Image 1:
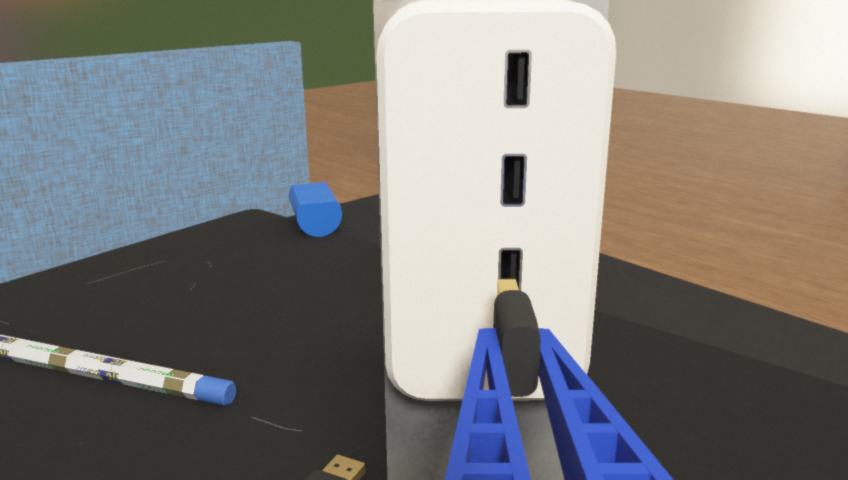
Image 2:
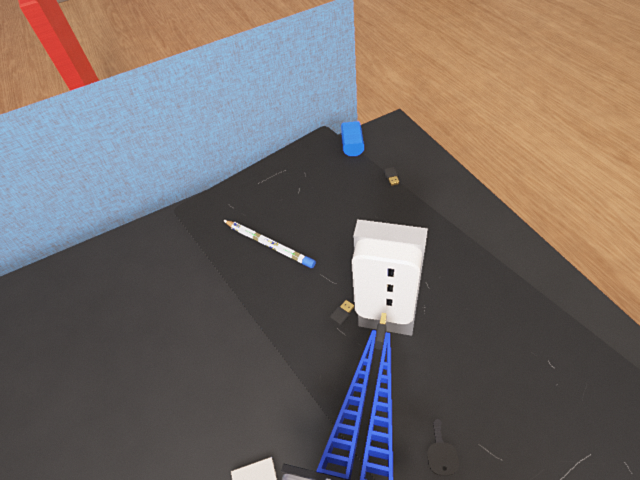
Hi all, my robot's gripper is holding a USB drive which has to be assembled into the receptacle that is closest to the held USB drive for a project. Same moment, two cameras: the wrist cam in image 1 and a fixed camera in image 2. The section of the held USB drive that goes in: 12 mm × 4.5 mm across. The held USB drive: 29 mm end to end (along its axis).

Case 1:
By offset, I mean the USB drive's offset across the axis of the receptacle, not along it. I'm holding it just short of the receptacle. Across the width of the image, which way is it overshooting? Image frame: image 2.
To the left.
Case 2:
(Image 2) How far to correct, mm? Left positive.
-2.5 mm
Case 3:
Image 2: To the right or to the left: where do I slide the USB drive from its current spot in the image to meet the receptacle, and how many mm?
To the right, 2.5 mm
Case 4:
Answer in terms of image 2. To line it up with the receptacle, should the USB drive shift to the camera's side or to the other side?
the camera's side
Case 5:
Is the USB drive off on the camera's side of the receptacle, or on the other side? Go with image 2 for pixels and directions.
the other side
